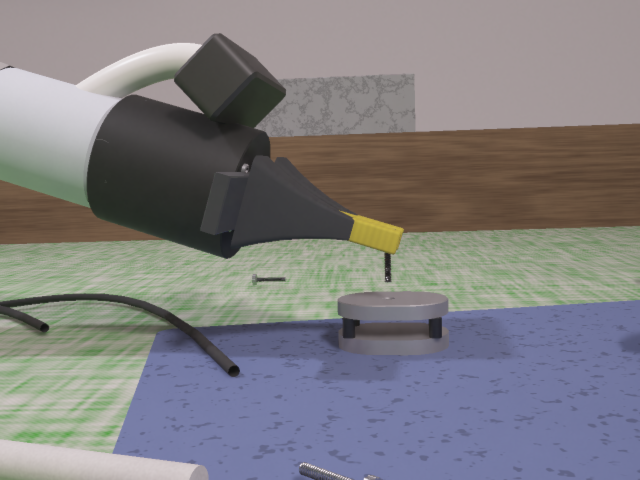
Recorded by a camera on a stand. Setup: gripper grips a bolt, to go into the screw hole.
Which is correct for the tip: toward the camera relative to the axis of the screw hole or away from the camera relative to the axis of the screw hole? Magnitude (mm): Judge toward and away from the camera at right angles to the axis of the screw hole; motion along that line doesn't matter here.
Can't tell exactly from this view: probably between 3 mm toward and 7 mm away. A closer look or another angle would help.
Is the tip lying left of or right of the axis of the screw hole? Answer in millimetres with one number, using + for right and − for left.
0
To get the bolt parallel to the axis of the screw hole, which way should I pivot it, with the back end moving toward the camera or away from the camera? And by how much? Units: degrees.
Can't tell exactly from this view: probably between 21 degrees toward and 11 degrees away. I'd look again from closer, or from another side.
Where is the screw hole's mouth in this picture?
[388, 298]
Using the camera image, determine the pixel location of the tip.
[388, 282]
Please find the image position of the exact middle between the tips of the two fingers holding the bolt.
[399, 241]
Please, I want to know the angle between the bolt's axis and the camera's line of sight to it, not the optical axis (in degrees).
82 degrees
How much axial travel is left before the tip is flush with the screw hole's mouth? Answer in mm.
7 mm
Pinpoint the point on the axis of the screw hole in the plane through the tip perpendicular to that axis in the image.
[388, 282]
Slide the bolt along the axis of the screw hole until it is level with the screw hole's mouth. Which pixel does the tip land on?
[388, 298]
